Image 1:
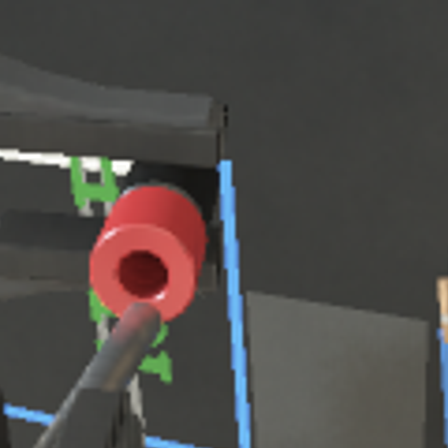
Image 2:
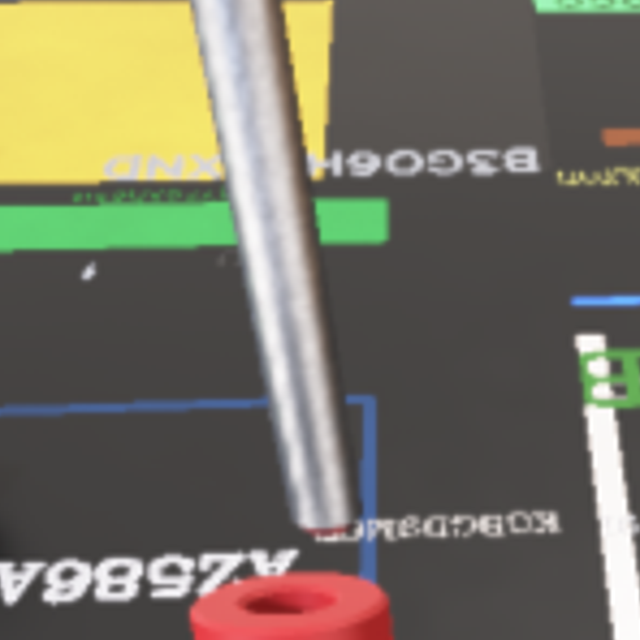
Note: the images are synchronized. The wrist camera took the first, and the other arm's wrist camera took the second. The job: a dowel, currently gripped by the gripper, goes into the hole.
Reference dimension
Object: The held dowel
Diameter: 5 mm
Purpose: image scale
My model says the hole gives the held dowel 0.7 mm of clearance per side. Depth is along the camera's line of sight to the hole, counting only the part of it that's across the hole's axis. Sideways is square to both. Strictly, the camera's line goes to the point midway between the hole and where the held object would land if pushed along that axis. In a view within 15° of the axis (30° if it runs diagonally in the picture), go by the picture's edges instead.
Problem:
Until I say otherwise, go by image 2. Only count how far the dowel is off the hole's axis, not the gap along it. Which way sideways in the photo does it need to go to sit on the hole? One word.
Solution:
left
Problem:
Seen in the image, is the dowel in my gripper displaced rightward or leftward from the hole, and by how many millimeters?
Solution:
Rightward, 3.5 mm
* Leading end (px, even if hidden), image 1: [145, 317]
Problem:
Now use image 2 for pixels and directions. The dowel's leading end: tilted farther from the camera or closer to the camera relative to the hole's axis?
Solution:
Farther
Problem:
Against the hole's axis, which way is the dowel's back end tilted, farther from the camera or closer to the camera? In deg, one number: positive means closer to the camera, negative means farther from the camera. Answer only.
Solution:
7
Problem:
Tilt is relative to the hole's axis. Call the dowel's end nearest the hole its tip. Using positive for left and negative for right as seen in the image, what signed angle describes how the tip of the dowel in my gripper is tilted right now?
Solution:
-2°
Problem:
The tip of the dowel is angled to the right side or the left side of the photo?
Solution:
It is angled to the right side.
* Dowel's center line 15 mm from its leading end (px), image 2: [288, 292]
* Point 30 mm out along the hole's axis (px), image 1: [105, 388]
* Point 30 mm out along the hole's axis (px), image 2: [207, 94]
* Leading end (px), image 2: [329, 527]
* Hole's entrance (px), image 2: [289, 599]
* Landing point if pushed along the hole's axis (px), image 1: [150, 301]
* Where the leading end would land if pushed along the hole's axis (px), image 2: [339, 595]
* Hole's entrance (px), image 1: [142, 276]
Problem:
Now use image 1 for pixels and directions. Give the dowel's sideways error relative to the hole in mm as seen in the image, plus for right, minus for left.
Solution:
+1.8 mm
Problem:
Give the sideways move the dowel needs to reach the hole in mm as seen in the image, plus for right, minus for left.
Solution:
-1.8 mm
